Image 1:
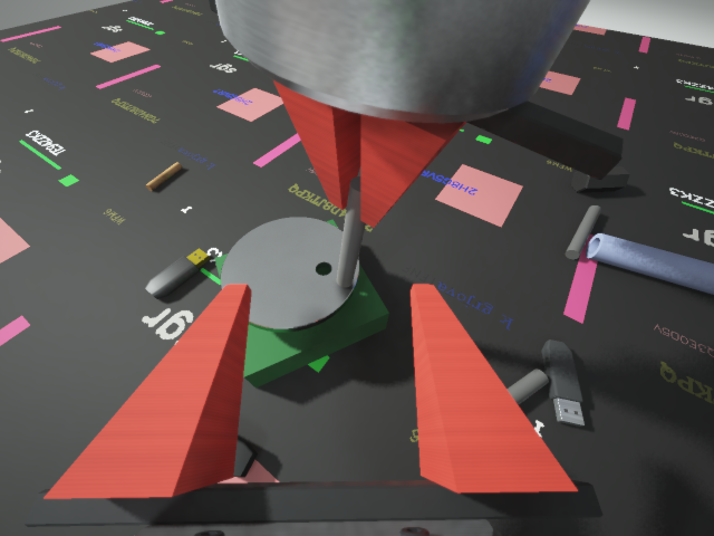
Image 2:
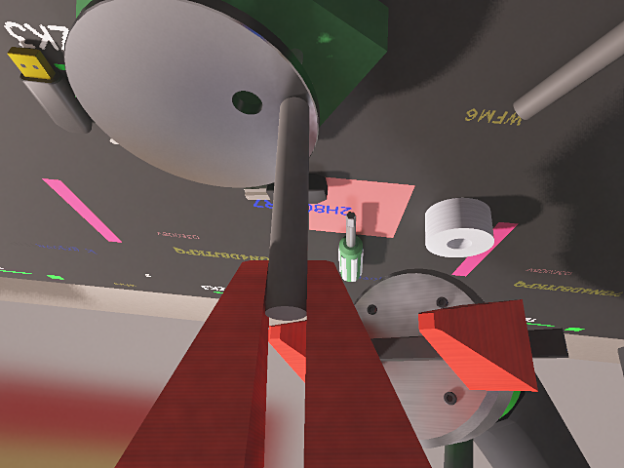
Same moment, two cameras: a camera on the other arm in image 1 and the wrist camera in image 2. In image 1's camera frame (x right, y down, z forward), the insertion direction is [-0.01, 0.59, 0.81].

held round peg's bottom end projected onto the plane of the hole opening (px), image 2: (295,107)
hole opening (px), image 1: (323,268)
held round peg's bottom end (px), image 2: (294,109)
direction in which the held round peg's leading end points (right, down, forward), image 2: [-0.01, -0.86, 0.51]
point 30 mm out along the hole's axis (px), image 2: (227,180)

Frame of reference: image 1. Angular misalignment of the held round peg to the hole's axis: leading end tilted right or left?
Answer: left

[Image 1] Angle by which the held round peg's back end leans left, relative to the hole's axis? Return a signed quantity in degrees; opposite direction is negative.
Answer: -7

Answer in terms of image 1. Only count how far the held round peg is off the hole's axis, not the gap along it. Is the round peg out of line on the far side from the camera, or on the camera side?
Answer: On the camera side, 10.2 mm.
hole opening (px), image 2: (247,103)
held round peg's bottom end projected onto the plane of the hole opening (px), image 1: (344,281)
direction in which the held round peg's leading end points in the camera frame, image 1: [-0.14, 0.58, 0.80]
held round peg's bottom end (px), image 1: (344,280)
